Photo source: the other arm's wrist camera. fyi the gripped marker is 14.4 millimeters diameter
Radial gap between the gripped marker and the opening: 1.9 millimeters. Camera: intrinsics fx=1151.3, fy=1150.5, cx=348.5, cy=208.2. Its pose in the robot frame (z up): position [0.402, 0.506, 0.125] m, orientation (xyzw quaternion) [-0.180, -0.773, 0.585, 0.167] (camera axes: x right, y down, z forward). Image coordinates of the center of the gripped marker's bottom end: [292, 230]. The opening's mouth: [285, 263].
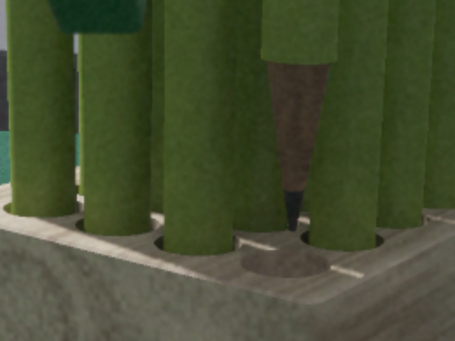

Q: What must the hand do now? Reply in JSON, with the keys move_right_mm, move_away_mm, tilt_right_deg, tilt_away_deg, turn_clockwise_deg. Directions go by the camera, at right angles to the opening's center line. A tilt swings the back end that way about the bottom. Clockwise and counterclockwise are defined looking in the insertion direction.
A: {"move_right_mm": -1.1, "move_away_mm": 0.4, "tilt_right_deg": 0, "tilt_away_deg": 0, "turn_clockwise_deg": 0}

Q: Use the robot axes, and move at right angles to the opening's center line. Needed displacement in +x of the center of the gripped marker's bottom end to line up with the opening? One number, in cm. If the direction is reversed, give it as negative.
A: 0.08

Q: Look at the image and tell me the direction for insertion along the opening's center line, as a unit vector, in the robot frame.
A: [0.00, 0.00, -1.00]

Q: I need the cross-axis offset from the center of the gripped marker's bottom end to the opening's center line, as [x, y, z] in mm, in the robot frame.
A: [0.8, -0.9, 0.0]

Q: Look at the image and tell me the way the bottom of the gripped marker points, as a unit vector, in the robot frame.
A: [0.00, 0.00, -1.00]
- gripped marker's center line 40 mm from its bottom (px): [299, 28]
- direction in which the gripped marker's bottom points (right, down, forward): [-0.05, 0.96, 0.26]
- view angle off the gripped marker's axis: 74°
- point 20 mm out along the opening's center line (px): [289, 166]
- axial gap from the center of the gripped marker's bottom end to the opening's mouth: 0.70 cm
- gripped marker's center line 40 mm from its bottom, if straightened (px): [299, 28]
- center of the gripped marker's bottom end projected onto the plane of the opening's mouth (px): [291, 264]
